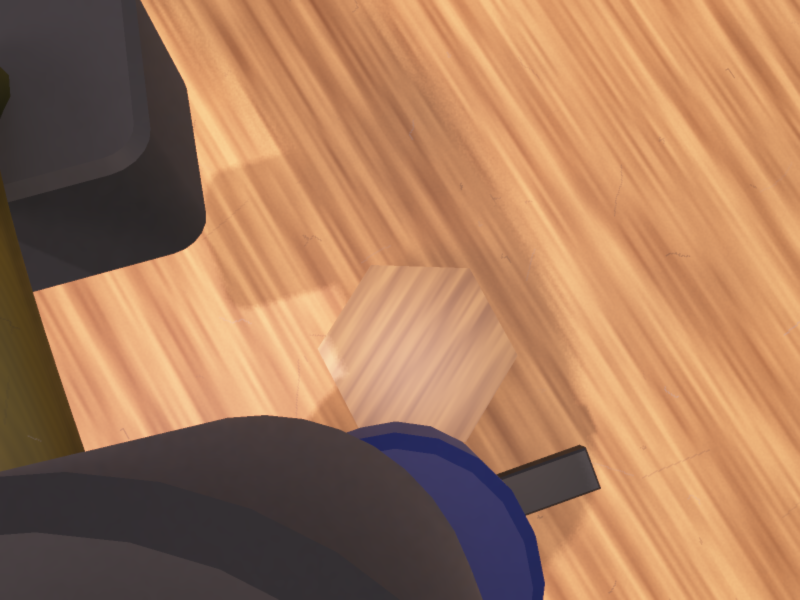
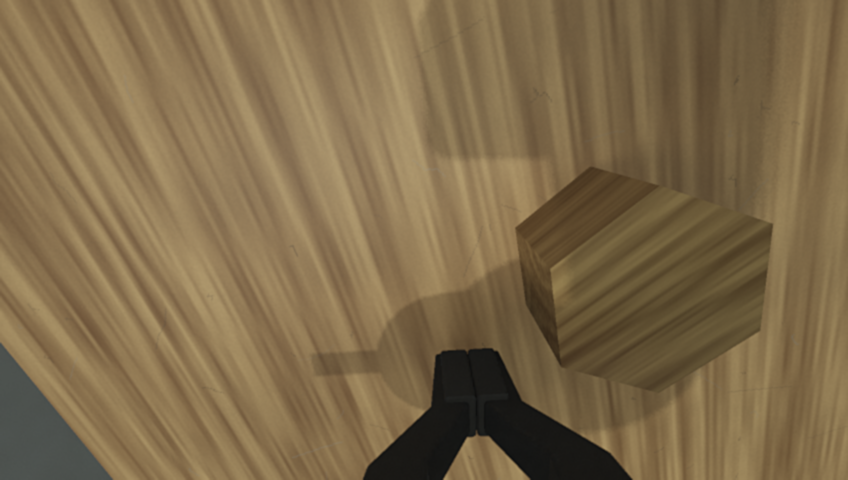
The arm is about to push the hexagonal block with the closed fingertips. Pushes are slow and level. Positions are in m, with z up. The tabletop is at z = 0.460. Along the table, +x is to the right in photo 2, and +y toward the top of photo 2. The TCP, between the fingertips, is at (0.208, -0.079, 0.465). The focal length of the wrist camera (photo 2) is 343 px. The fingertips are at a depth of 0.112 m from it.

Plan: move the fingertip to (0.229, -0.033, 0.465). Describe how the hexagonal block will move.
It slides, and turns clockwise by about 35° (seen from above).
